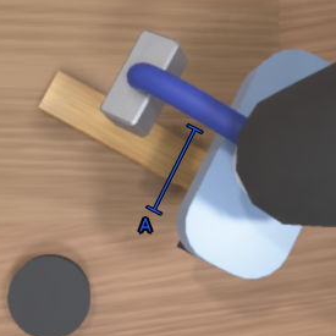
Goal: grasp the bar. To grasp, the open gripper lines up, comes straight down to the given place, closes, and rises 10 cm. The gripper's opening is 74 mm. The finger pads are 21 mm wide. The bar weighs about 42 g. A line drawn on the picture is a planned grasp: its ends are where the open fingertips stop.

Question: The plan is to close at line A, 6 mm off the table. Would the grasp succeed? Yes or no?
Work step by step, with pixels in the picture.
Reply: Open fingertips: (153, 210) and (194, 128)
Way in: clear.
The fingers overlap it by 8 mm from their tips.
Width at the pads: 34 mm
Once gripped, the pads press on it about 5° from head-on.
Weight: about 42 g
Center of mass: (130, 135), 45 mm horizontally from the middle of where it's gripped
The pads can hold that.
Answer: Yes
